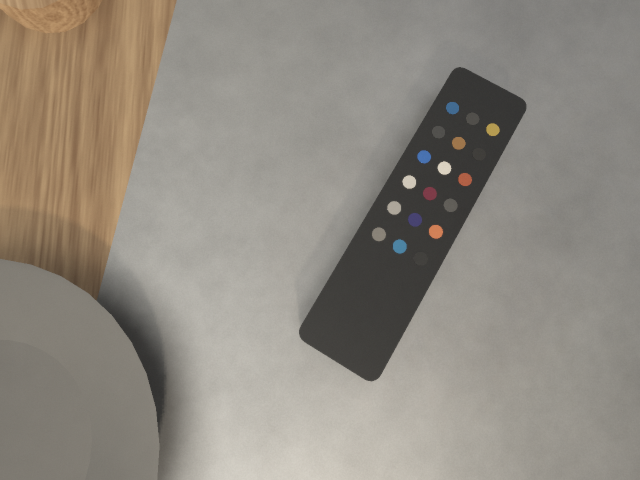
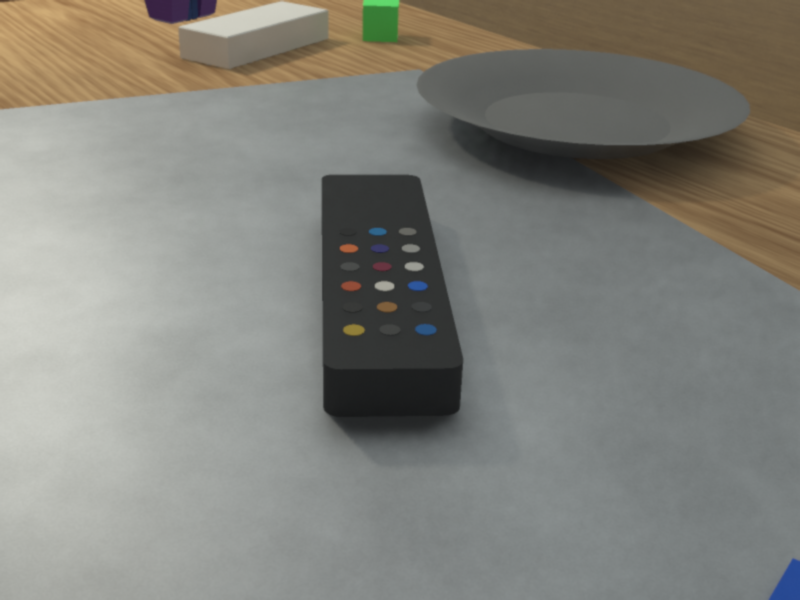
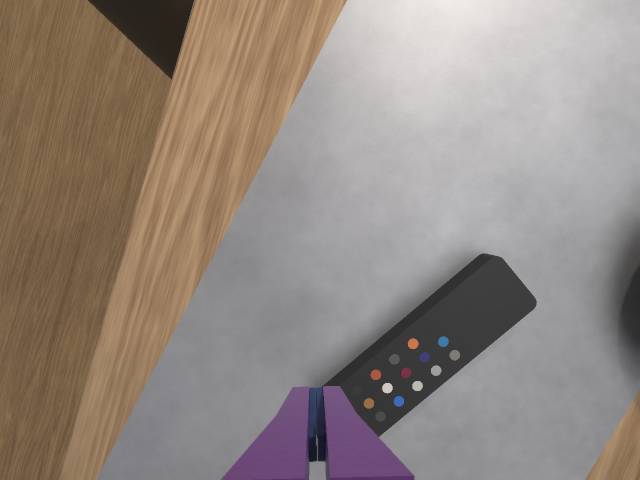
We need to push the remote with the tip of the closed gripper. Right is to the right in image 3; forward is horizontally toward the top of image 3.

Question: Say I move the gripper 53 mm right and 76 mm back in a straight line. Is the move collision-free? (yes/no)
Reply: yes
